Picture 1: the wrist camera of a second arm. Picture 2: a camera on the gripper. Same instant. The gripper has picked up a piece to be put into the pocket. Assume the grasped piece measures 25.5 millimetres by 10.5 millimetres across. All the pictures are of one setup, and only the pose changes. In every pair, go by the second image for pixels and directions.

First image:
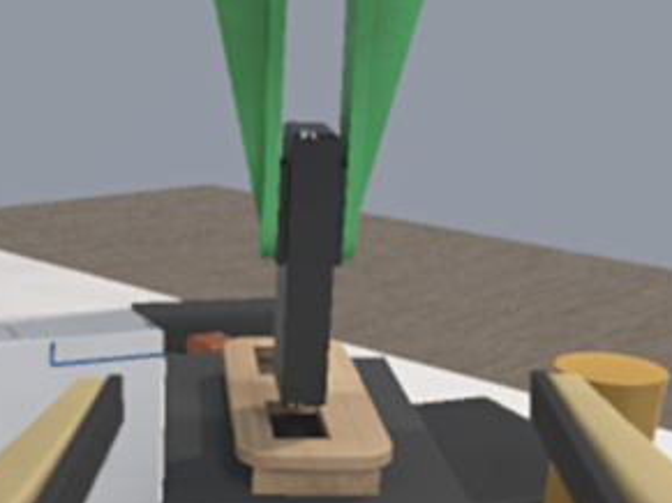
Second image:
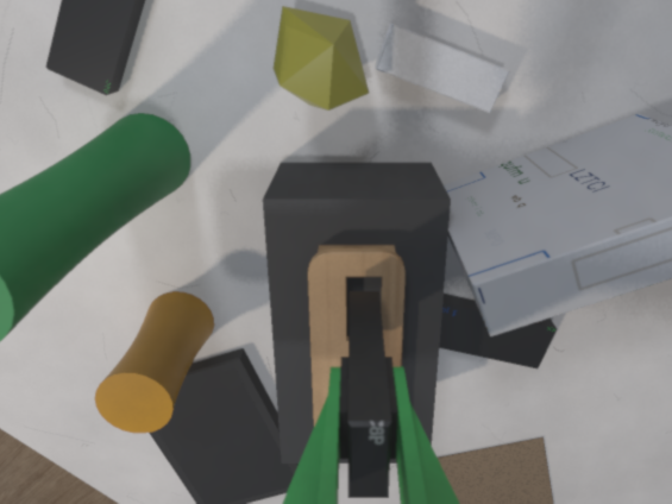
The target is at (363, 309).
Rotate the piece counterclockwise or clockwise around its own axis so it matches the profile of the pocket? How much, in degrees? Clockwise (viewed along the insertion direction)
0°

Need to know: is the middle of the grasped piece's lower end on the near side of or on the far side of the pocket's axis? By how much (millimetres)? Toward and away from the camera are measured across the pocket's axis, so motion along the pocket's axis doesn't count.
0 mm

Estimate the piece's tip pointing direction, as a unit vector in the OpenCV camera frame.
[0.00, -0.38, 0.93]

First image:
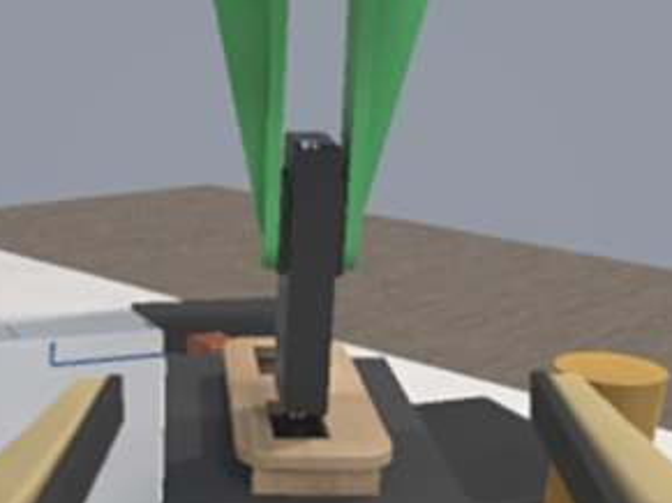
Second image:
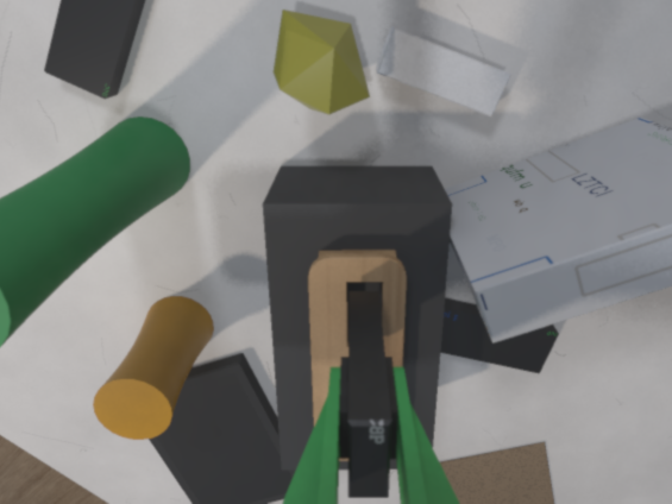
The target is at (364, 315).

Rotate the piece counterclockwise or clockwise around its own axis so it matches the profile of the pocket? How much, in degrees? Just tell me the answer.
0°

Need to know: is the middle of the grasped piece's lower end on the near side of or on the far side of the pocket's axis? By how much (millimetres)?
near side, 1 mm

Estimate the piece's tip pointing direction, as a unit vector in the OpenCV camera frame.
[0.00, -0.37, 0.93]

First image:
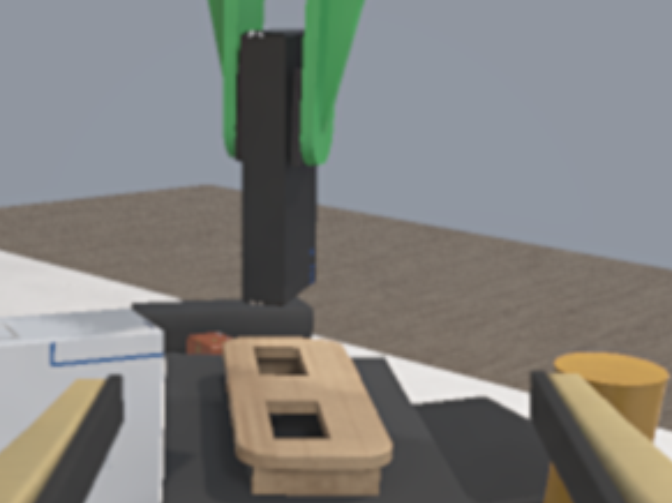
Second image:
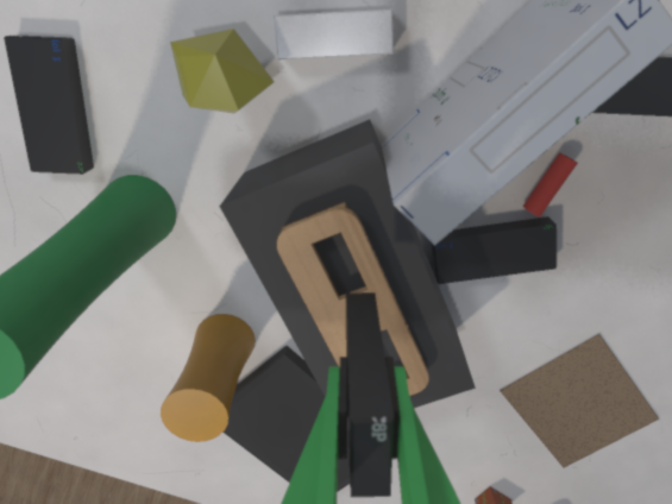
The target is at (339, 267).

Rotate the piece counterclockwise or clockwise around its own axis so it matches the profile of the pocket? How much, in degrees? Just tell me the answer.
counterclockwise, 23°

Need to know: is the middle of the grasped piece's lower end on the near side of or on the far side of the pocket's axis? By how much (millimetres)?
far side, 8 mm

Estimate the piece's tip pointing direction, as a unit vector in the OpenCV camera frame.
[-0.03, -0.35, 0.93]

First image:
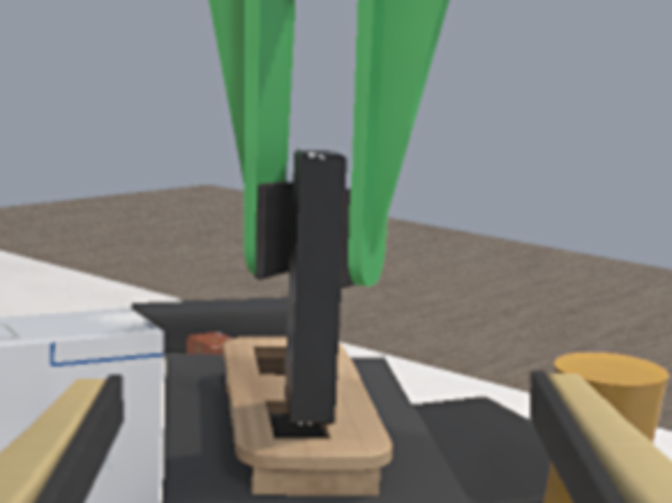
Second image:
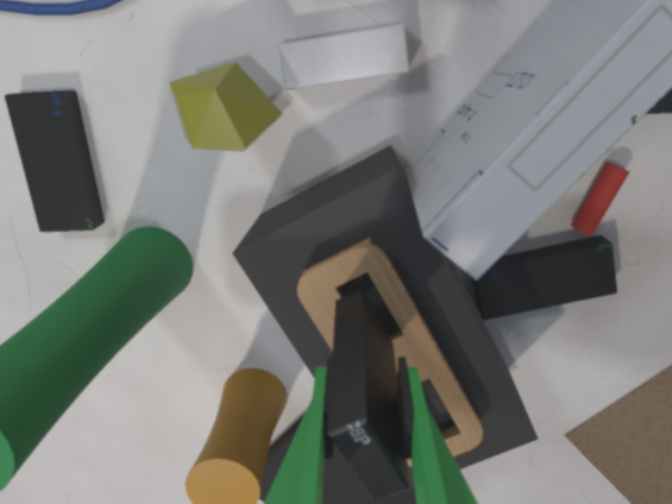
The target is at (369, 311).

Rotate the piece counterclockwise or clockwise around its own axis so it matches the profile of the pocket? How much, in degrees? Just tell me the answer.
counterclockwise, 2°

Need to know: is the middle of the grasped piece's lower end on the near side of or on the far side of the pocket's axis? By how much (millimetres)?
far side, 3 mm

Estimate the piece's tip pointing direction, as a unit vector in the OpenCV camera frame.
[0.00, -0.38, 0.93]

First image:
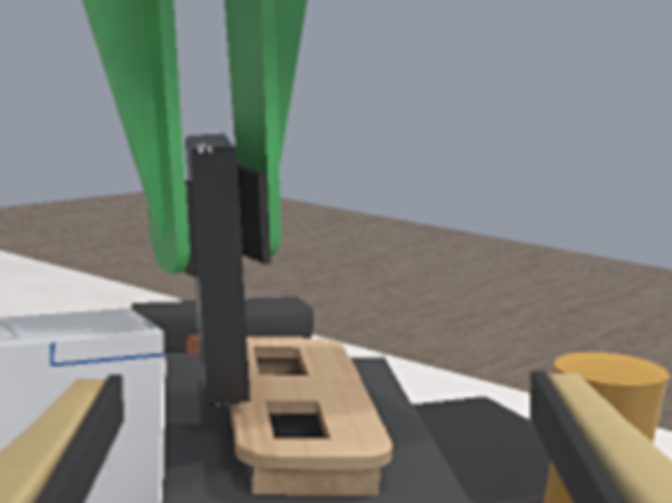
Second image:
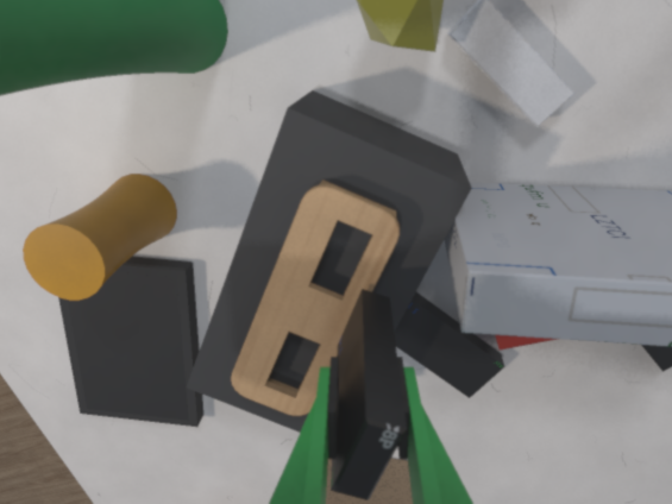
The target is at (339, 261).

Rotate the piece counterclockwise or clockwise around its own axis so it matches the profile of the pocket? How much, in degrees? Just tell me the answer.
clockwise, 2°

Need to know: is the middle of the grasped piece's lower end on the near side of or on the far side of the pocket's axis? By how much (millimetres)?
far side, 21 mm

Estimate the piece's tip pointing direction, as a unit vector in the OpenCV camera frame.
[0.00, -0.38, 0.93]
